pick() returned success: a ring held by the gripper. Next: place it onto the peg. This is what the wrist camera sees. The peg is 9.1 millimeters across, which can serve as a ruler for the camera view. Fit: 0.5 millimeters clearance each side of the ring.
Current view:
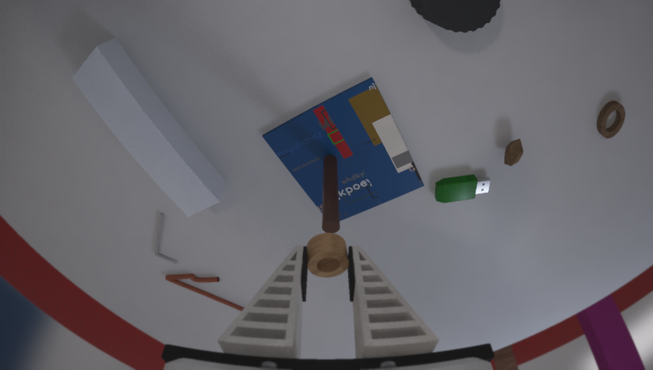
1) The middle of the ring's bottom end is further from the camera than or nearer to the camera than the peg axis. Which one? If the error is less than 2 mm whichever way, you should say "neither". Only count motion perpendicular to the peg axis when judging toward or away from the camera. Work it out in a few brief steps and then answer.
Leading end at [326, 246], peg at [330, 227]
Gap along the axis ≈ 17.1 mm
Pushed straight on, it lands at [326, 219]
Its miss has a component of 7.4 px nearer to the camera
Scale that way ≈ 1.43 px/mm
Offset = 7.4 / 1.43 = 5.2 mm
Final answer: Nearer
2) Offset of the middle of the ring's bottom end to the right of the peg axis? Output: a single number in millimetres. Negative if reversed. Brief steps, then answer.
Leading end at [326, 246], peg at [330, 227]
Gap along the axis ≈ 17.1 mm
Pushed straight on, it lands at [326, 219]
Its miss has a component of 4.4 px to the left
Scale that way ≈ 2.01 px/mm
Offset = 4.4 / 2.01 = 2.2 mm
Final answer: -2.2
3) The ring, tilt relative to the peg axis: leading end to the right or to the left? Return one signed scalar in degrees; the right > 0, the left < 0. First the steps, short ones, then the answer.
Leading end at [326, 246]
10 mm back along its center line: [328, 263]
If it were straight, that would be at [326, 263]
The difference has a component of 1.8 px to the right
At about 2.34 px/mm, that's 1.8 / 2.34 = 0.8 mm
Its tail end leans asin(0.8 / 10) = 5° that way, so its leading end points to the left
Final answer: -5
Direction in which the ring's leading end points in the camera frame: [-0.07, -0.59, 0.81]
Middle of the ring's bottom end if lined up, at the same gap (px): [331, 253]
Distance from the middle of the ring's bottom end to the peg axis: 5.6 mm
